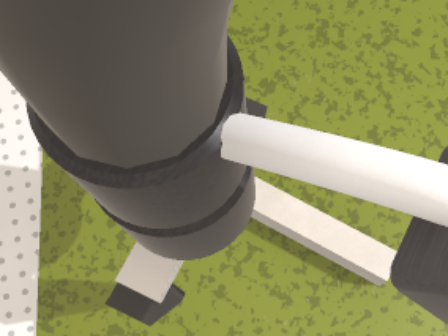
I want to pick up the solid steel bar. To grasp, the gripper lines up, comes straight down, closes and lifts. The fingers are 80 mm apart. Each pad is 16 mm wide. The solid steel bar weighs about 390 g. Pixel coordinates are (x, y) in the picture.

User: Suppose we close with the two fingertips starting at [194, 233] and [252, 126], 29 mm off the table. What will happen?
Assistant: The fingers miss it, and close on air.
